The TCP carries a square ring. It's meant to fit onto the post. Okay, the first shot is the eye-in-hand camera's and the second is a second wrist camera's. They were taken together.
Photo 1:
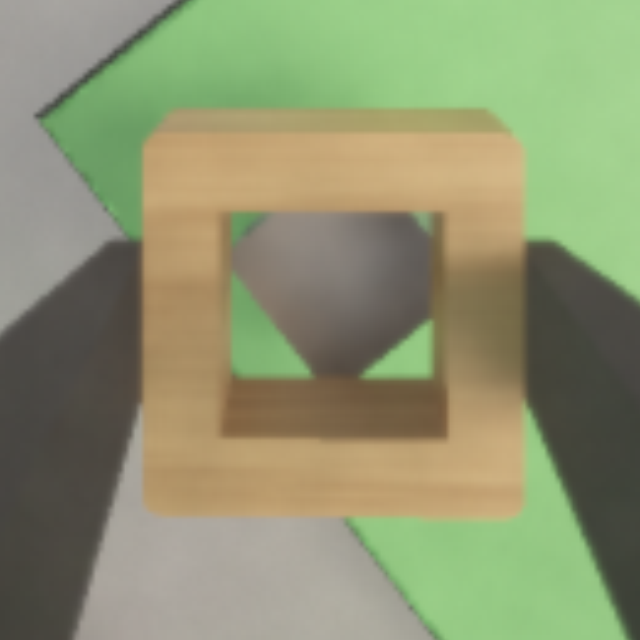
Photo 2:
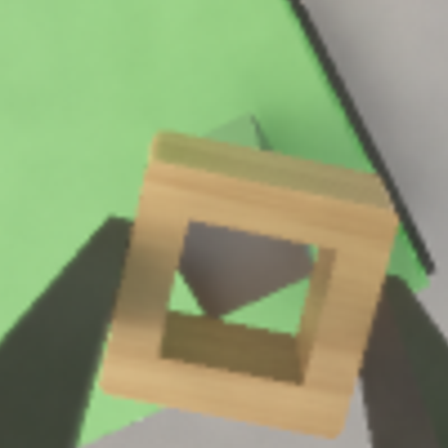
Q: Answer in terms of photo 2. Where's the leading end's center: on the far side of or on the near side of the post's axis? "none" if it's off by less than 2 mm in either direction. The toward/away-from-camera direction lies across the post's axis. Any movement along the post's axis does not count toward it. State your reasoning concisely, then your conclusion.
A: Leading end at [244, 259], post at [235, 250]
Gap along the axis ≈ 2.5 mm
Pushed straight on, it lands at [243, 251]
Its miss has a component of 2.1 px to the far side
Scale that way ≈ 6.05 px/mm
Offset = 2.1 / 6.05 = 0.3 mm
=> none
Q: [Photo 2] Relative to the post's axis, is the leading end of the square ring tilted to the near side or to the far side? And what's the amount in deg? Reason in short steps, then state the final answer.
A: If it were straight, the square ring would be seen about 26° from end-on
It's seen about 20° from end-on
Its tail end leans 26 - 20 = 6° to the near side, so its leading end points to the far side
=> far side, 6 degrees
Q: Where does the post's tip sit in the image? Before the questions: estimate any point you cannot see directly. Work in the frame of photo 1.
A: [344, 271]
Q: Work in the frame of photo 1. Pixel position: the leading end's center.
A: [331, 276]
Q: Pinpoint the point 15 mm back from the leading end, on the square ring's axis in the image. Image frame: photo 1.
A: [332, 318]
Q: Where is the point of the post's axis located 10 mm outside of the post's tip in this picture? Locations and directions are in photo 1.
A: [340, 288]
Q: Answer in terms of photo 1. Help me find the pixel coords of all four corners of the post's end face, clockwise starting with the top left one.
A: [221, 256], [357, 145], [470, 286], [332, 400]
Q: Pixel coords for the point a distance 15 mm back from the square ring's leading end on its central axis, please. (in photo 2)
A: [246, 297]
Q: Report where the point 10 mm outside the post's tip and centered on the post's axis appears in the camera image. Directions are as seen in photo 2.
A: [239, 281]
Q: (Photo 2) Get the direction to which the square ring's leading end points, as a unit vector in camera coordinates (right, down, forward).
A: [-0.02, -0.22, 0.97]
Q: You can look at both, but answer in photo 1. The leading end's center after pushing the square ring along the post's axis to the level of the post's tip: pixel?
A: [332, 272]
